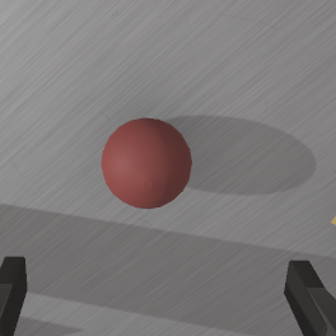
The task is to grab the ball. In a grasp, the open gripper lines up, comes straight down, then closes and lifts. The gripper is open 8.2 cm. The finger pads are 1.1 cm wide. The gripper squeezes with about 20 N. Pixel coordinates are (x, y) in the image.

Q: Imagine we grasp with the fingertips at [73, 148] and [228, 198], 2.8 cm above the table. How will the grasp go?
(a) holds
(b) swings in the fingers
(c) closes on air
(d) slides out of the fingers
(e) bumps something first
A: a
